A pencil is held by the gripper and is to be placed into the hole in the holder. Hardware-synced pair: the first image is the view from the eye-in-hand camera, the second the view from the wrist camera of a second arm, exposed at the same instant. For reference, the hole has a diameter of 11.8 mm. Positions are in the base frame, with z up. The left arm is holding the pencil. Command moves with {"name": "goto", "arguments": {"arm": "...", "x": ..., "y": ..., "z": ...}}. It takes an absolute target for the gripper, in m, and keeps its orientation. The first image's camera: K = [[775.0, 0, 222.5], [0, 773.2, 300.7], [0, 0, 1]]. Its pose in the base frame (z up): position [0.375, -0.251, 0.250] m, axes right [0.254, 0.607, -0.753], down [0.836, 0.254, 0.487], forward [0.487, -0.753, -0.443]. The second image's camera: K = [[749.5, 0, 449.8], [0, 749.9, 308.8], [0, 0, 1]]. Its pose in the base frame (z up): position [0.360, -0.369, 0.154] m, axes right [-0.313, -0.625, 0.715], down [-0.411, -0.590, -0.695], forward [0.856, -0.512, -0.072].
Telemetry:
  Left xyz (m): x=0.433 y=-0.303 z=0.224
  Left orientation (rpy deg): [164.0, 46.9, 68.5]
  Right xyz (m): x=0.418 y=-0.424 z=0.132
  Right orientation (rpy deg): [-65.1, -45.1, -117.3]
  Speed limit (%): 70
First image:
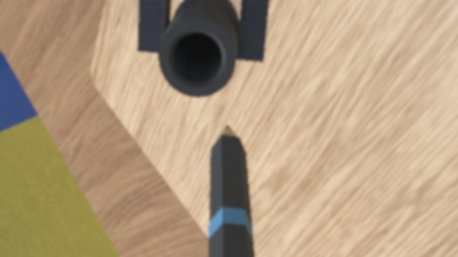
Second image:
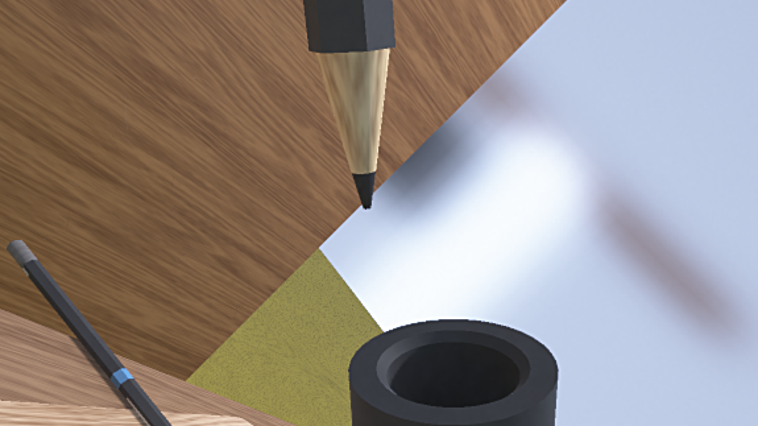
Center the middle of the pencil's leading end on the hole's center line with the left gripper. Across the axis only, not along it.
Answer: {"name": "goto", "arguments": {"arm": "left", "x": 0.419, "y": -0.306, "z": 0.227}}

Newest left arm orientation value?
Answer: [164.0, 46.9, 68.5]
